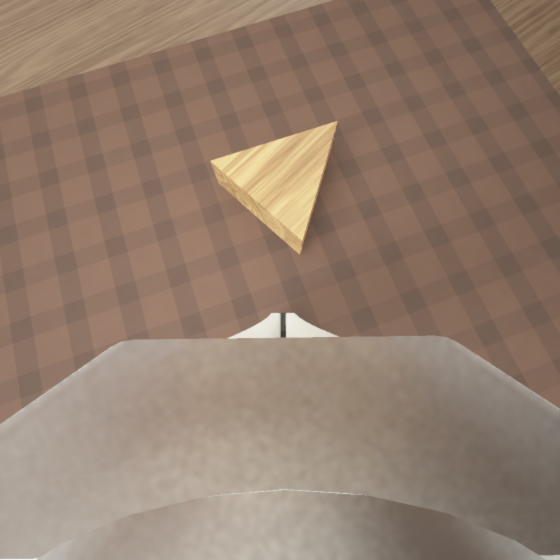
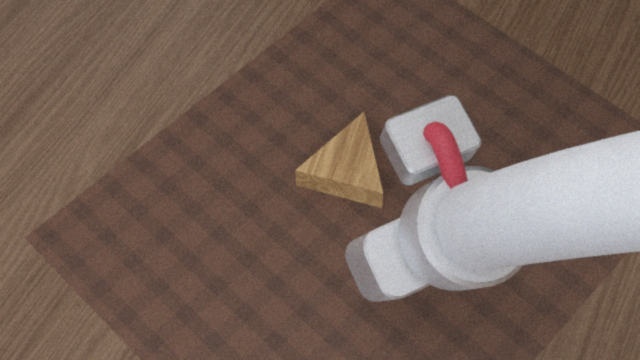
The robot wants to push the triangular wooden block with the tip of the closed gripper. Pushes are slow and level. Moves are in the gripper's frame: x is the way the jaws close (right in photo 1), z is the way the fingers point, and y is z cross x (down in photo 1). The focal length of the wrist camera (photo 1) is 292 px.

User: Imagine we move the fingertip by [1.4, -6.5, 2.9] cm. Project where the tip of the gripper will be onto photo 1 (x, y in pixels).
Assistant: [304, 210]

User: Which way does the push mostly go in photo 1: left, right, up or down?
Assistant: up

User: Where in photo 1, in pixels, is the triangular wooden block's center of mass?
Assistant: [283, 183]

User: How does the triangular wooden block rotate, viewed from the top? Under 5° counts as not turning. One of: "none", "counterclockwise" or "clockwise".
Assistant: counterclockwise

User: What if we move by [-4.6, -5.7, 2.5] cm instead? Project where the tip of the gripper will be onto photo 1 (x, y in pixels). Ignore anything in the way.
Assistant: [207, 224]
